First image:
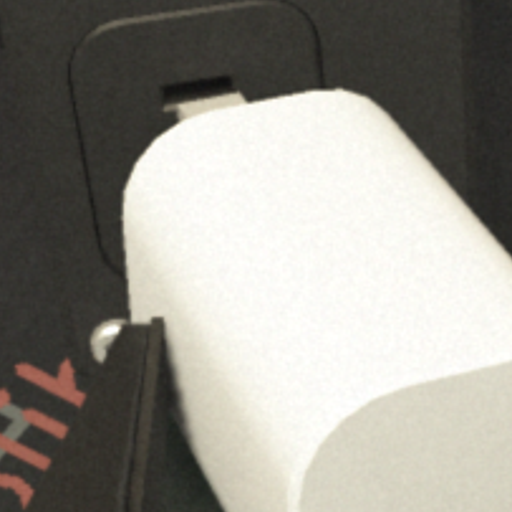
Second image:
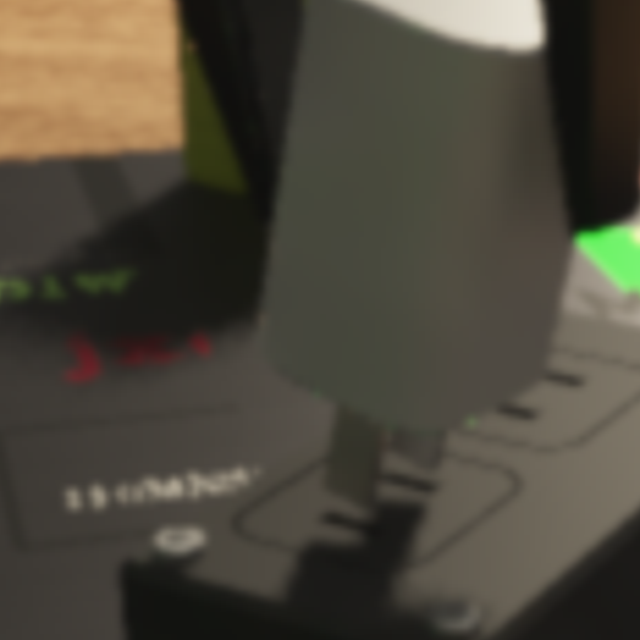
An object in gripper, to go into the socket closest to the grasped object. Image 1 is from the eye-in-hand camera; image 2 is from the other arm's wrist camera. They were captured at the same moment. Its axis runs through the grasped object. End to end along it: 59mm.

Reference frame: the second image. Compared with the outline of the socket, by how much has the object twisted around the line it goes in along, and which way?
Clockwise, 4°.
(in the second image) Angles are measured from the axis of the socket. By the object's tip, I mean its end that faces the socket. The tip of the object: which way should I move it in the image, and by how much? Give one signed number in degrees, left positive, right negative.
-10°
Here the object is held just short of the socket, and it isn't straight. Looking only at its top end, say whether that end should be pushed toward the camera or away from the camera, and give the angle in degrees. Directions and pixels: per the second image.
Away from the camera, 7°
